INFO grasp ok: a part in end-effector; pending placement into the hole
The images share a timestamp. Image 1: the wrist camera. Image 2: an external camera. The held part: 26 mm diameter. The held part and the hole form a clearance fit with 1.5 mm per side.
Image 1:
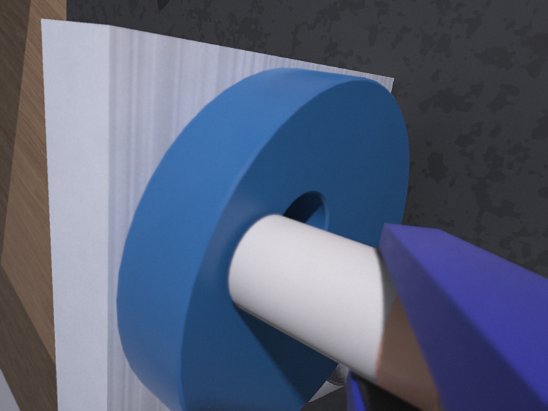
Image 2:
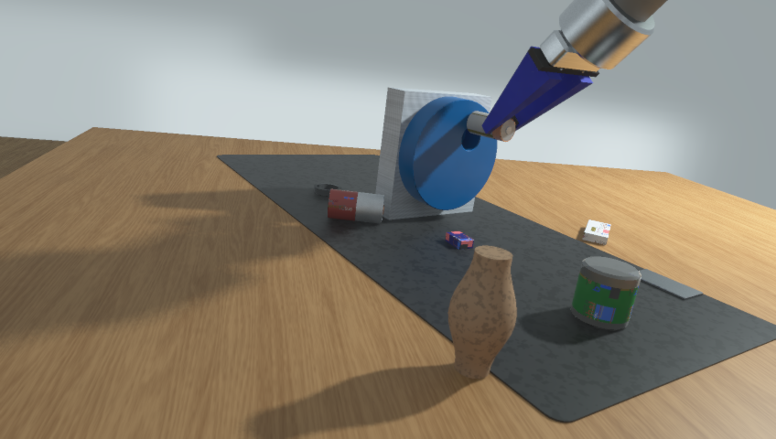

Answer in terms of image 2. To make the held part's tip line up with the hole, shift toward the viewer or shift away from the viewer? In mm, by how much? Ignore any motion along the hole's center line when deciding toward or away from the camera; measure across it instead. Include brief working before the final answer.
Image 2: tip at (474, 122), hole at (471, 138)
Image 1: tip at (263, 262), hole at (300, 239)
Let g be the gap along the axis, d the offset away from image 2's camera, and s the offset downward in image 2
s ≈ -19.0 mm
In image 2 it looks -1.9 mm out along the axis: 0.71 g + 0.7 d + 0.01 s = -1.9
In image 1 it looks -6.7 mm out along the axis: 0.87 g - 0.14 d + 0.47 s = -6.7
Solving: g = 1.9 mm, d = -4.3 mm
Answer: 4.3 mm away
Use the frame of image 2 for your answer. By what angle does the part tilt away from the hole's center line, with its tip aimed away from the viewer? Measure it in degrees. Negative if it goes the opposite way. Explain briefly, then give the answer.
If it were straight, the part would be seen about 45° from end-on
It's seen about 48° from end-on
Its tail end leans 48 - 45 = 3° away from the viewer, so its tip points toward the viewer
Answer: -3
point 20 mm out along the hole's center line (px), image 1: (359, 265)
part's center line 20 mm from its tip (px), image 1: (328, 291)
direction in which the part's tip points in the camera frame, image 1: [-0.77, -0.26, 0.58]
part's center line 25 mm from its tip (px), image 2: (490, 126)
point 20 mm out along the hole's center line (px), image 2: (483, 142)
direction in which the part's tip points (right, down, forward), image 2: [-0.62, -0.30, 0.73]
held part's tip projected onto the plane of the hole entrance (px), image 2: (473, 121)
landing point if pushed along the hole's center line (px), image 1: (258, 259)
